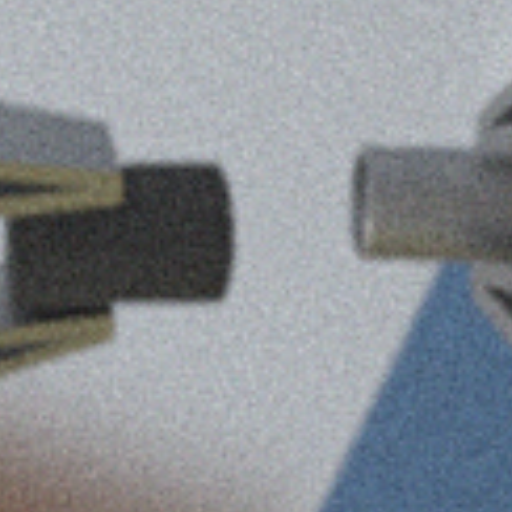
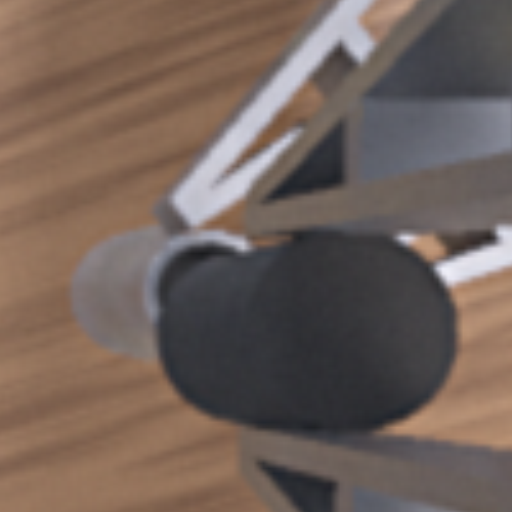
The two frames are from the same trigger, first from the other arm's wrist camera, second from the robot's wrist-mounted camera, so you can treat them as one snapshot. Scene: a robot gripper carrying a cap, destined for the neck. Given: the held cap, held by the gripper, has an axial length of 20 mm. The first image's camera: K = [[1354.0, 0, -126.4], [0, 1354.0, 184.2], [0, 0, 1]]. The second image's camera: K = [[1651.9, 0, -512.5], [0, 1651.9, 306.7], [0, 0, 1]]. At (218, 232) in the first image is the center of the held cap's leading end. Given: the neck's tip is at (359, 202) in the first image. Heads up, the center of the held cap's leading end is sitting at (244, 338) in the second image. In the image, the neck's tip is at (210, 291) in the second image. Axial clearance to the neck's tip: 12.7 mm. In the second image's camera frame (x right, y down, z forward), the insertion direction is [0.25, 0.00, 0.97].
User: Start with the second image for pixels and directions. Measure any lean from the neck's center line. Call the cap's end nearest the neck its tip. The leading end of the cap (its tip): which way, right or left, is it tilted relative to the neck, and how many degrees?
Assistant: Left, 9°

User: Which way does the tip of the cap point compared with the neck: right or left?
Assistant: Left

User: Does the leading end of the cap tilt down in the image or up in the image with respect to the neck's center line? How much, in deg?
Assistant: Down, 3°

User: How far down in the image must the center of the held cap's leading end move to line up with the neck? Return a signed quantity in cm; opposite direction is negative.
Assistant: -0.38

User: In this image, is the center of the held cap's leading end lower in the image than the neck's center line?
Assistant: Yes

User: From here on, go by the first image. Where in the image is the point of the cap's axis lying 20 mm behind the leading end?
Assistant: (12, 235)

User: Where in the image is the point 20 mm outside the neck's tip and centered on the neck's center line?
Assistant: (143, 195)

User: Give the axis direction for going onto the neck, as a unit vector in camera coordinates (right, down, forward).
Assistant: [0.98, 0.03, -0.18]

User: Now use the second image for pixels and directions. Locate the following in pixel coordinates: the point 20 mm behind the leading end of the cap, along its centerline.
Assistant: (349, 330)

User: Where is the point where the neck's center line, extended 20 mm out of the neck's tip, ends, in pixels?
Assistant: (257, 290)

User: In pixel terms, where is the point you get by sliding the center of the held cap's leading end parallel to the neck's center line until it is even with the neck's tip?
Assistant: (215, 335)

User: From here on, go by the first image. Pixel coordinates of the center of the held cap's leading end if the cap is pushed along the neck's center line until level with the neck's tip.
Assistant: (354, 237)

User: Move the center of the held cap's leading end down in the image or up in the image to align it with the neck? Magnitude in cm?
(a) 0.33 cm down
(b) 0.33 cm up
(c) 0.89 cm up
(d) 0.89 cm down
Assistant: b

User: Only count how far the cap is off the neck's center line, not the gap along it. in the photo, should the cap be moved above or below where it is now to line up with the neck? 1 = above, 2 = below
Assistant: 1
